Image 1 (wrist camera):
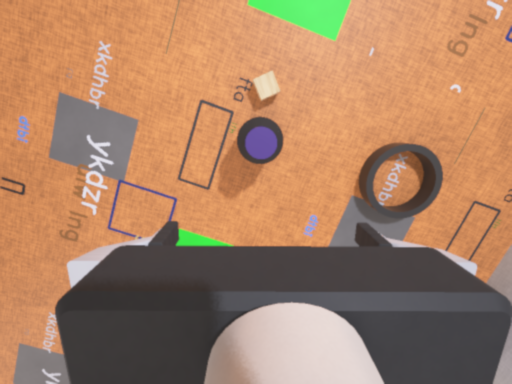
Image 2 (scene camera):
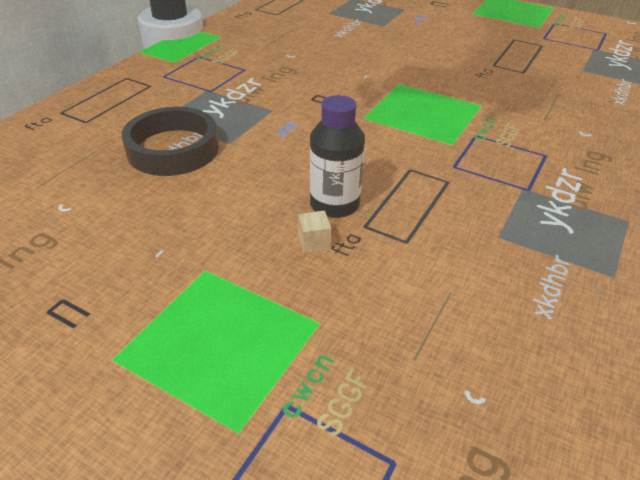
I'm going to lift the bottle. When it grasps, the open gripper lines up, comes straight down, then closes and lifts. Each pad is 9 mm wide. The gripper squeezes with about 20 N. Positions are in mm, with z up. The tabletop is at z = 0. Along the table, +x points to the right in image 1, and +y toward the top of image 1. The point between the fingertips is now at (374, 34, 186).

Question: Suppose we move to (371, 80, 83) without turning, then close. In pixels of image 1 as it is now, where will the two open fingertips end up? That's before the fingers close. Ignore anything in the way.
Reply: (202, 140) and (315, 141)

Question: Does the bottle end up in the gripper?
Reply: Yes
